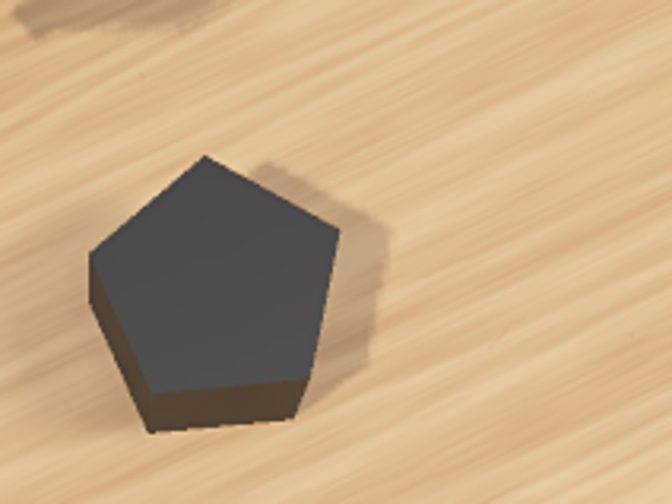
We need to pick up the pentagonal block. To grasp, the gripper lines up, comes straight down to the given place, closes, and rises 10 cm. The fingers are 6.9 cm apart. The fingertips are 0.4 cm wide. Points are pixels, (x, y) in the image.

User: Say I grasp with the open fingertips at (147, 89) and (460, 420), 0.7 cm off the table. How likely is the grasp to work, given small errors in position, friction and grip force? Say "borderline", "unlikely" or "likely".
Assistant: borderline
